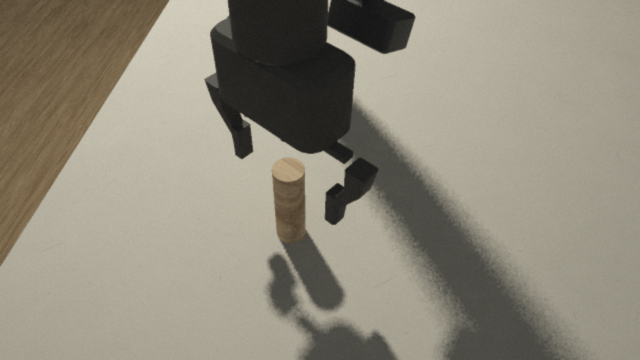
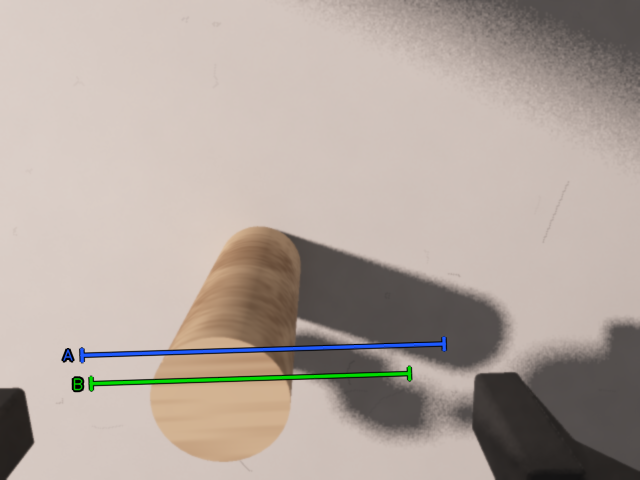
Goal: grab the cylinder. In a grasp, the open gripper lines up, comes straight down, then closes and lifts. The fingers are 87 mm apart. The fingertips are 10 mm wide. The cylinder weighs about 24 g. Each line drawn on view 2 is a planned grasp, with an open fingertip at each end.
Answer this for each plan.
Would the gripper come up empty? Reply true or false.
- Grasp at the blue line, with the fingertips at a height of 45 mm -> false
